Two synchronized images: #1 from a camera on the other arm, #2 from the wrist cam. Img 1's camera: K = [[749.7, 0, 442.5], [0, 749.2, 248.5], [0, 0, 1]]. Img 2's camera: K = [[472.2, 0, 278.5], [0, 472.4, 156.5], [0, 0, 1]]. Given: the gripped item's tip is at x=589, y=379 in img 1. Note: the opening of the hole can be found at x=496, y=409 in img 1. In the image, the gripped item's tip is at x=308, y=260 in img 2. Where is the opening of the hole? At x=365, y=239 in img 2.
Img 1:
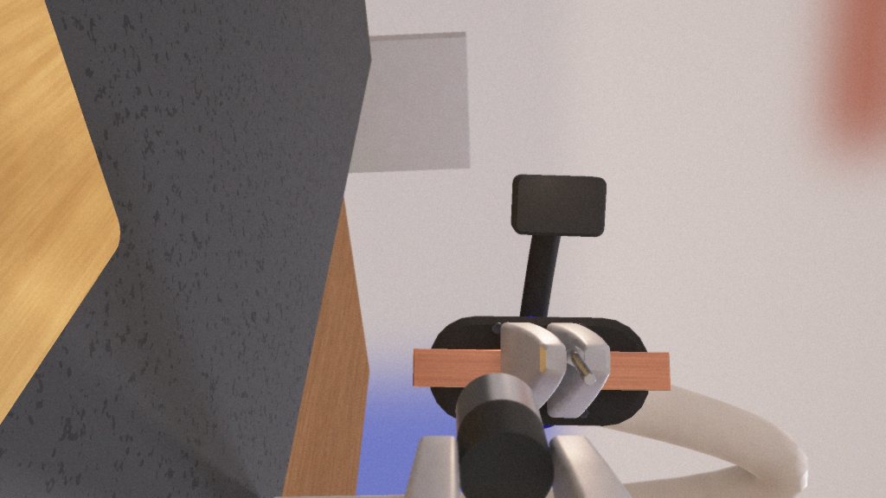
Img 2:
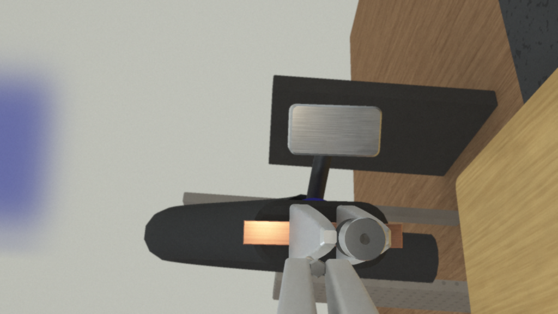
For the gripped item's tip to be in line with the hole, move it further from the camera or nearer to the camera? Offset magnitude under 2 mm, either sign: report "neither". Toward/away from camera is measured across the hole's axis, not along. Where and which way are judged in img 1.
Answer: Nearer
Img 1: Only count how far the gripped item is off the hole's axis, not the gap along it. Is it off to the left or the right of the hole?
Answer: right
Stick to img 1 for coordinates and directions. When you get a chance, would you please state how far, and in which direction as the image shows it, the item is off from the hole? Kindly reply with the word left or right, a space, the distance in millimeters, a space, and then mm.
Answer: right 21.6 mm
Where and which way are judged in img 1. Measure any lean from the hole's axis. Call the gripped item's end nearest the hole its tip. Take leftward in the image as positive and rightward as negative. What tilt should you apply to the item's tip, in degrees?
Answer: 3°
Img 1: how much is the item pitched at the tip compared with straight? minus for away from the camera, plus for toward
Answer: +3°
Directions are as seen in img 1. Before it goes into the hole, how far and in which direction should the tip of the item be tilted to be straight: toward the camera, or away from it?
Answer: 3° away from the camera
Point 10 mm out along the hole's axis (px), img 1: x=493, y=388
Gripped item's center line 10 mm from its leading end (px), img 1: x=580, y=365
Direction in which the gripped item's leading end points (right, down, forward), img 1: [0.04, 0.20, -0.98]
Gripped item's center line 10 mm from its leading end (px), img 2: x=313, y=264
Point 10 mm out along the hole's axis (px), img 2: x=371, y=239
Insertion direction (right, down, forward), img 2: [-0.04, 0.15, 0.99]
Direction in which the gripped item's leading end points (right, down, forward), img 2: [-0.08, 0.09, 0.99]
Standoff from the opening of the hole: 28.5 mm
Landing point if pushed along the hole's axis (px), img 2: x=301, y=255
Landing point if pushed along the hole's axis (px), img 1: x=616, y=439
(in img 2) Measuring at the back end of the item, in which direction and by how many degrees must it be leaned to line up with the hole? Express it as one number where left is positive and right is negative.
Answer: +2°
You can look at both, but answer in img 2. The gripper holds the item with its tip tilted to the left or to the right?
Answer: The tip is tilted to the left.
